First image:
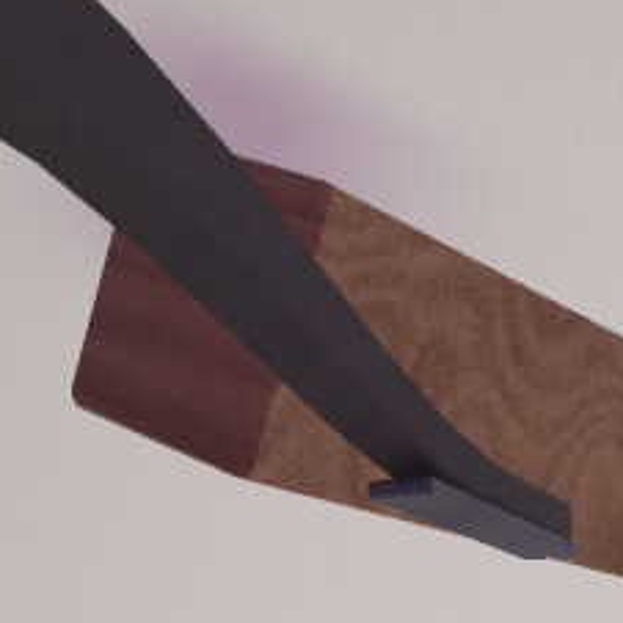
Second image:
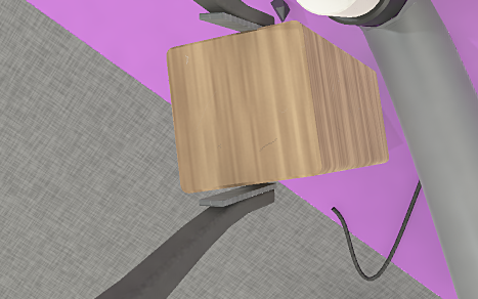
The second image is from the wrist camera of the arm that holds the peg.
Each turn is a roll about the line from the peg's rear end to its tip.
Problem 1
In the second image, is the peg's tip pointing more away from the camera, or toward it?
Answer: Away
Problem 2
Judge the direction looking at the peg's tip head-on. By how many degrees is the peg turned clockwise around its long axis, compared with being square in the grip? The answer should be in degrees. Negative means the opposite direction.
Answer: 9
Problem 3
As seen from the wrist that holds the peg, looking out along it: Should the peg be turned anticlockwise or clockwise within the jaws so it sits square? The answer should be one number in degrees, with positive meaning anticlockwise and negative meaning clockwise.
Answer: -9
